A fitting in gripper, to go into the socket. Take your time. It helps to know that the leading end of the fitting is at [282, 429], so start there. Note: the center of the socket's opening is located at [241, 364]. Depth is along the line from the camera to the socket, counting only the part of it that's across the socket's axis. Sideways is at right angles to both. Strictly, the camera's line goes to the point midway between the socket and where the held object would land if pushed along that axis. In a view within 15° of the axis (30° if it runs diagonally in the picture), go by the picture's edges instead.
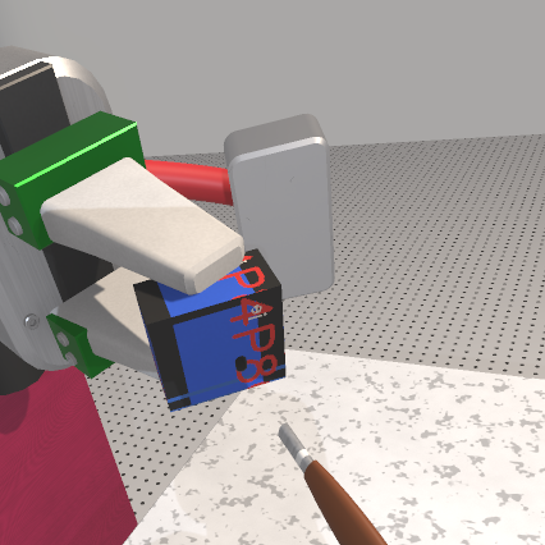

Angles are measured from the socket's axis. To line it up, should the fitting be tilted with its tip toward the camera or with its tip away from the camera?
Tilt it 12° with its tip away from the camera.
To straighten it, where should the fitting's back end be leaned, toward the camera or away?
It should be leaned toward the camera.
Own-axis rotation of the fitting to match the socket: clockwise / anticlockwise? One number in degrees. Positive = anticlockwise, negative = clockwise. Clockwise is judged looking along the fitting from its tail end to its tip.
8
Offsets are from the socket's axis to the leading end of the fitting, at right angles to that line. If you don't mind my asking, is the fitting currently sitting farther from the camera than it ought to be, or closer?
closer
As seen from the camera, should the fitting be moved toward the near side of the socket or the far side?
far
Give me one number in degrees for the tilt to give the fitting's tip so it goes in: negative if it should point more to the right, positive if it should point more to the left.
-7°
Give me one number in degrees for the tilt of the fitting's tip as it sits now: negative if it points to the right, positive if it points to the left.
+7°
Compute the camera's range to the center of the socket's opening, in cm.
14.0 cm
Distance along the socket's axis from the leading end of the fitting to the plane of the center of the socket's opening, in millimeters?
30 mm
